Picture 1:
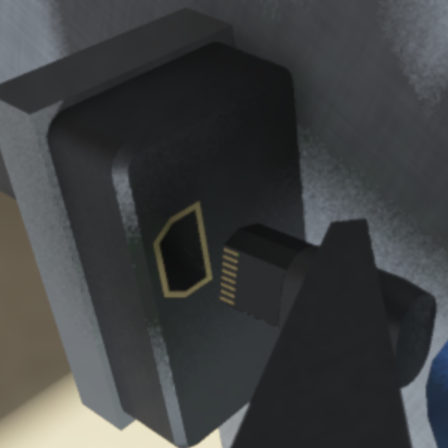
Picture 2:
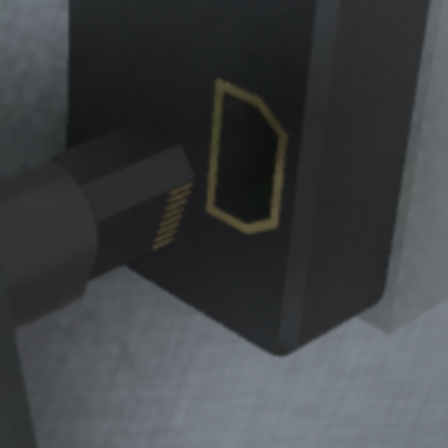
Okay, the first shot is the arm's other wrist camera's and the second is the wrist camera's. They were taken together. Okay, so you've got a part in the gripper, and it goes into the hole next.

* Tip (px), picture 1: (237, 267)
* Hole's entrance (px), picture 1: (182, 255)
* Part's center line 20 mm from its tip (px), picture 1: (317, 300)
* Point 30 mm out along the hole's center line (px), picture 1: (293, 315)
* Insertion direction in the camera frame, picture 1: [-0.81, -0.39, 0.44]
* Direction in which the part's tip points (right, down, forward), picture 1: [-0.84, -0.32, 0.43]
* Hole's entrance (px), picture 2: (246, 163)
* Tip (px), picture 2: (162, 185)
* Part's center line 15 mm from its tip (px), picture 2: (68, 226)
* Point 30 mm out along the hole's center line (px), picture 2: (72, 241)
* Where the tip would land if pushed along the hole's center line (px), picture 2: (225, 157)
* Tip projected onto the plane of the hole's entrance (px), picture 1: (195, 245)
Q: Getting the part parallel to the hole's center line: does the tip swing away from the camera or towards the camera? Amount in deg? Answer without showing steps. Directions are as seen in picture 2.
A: 4.2° away
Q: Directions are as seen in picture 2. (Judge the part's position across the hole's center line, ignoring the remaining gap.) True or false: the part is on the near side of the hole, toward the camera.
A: False
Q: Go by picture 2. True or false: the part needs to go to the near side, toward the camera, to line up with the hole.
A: True
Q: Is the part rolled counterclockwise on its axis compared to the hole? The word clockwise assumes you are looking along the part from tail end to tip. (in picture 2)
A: No
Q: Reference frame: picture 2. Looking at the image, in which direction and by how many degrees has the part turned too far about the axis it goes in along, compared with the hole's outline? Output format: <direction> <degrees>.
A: clockwise 18.4
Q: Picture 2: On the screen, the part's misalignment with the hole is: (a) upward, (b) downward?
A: (a) upward
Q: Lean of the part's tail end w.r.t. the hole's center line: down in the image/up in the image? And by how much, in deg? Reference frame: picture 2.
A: 0.0°
